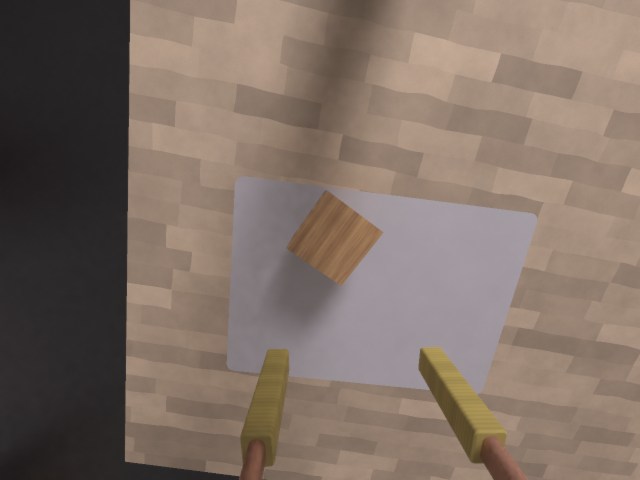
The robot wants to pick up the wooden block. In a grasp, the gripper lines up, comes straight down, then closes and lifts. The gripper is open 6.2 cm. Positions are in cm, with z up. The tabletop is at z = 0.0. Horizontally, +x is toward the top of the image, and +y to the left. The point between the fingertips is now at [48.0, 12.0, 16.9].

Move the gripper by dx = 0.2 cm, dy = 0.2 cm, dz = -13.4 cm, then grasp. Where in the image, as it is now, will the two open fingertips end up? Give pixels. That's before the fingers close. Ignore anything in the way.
[303, 265] and [361, 265]

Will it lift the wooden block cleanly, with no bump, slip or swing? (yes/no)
no

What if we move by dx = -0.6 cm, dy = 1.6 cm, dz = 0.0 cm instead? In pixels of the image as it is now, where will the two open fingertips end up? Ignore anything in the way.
[255, 371] and [383, 369]

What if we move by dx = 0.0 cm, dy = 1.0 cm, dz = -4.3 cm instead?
[282, 312] and [376, 312]

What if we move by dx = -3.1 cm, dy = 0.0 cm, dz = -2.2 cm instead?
[295, 378] and [398, 377]

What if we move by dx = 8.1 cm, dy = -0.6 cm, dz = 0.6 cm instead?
[297, 184] and [462, 183]
